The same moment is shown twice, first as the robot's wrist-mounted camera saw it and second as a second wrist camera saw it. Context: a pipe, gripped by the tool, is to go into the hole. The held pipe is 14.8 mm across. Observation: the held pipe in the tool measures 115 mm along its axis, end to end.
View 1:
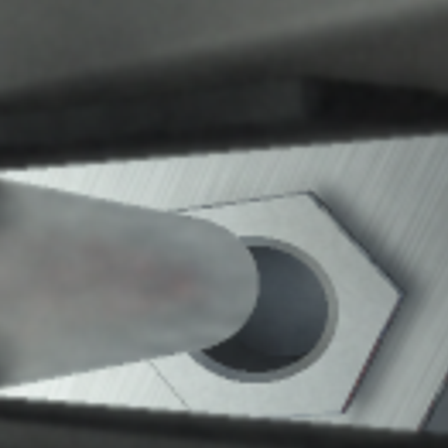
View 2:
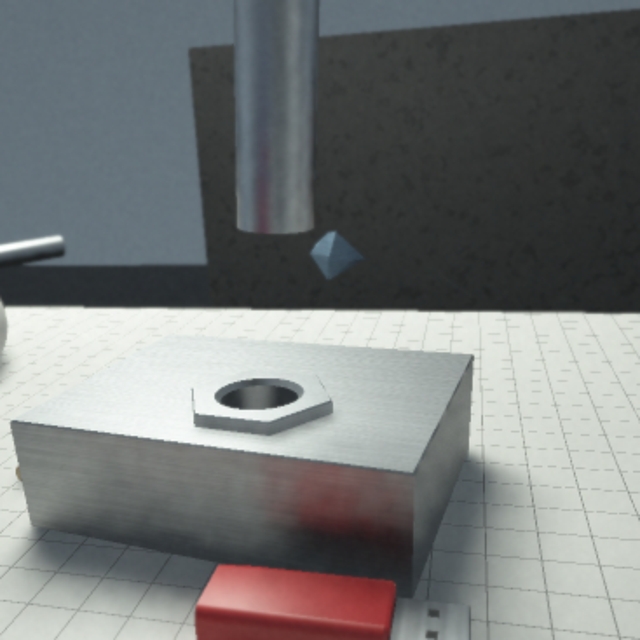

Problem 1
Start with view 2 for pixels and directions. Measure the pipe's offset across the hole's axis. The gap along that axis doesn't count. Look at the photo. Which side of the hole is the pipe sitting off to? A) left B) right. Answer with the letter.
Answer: B
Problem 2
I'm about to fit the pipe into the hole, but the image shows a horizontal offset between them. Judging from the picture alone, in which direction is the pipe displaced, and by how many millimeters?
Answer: Right, 5.2 mm.
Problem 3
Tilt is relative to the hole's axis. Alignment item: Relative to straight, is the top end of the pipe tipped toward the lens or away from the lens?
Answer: The top end is tipped 2° toward the lens.
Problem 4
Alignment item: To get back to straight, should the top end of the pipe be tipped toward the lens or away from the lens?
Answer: The top end should be tipped 2° away from the lens.
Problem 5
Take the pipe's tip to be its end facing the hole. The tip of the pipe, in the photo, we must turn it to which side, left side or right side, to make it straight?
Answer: right
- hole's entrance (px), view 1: (251,309)
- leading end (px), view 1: (181,283)
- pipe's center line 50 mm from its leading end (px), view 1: (62,283)
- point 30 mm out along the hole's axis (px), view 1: (200,328)
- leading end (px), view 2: (275,226)
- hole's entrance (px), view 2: (259,393)
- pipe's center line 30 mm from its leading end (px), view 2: (276,51)
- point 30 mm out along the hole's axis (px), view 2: (249,247)
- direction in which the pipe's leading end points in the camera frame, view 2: [0.00, 0.91, 0.41]
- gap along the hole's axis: 33.4 mm
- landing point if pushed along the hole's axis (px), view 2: (283,389)
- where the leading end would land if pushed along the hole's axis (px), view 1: (240,269)
